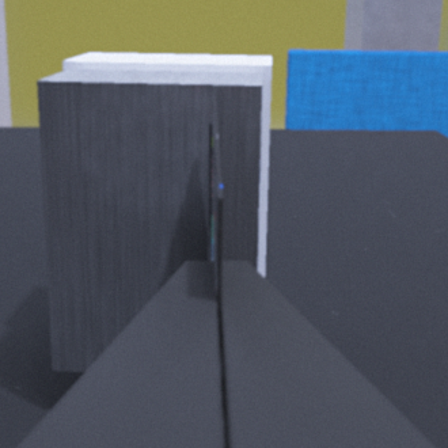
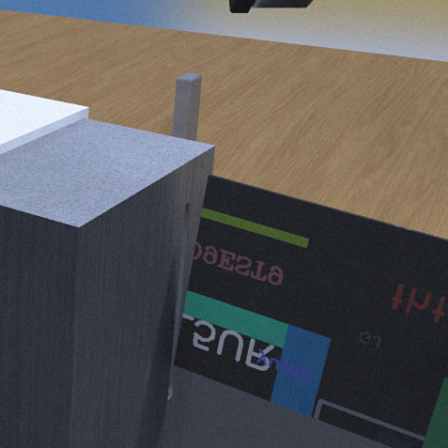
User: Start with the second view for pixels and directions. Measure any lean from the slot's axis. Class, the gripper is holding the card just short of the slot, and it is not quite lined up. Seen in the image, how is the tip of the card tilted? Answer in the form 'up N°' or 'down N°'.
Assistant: up 1.7°
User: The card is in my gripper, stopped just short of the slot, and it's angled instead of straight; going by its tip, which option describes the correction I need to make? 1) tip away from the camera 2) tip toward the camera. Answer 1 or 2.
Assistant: 1
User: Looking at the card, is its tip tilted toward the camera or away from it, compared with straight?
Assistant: toward
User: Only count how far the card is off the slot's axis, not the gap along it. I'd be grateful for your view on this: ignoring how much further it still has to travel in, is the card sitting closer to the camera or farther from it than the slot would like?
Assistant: closer
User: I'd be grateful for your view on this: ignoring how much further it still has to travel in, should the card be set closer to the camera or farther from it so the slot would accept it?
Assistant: farther
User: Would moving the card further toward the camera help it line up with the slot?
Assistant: No
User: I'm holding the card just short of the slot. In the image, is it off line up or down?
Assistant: up
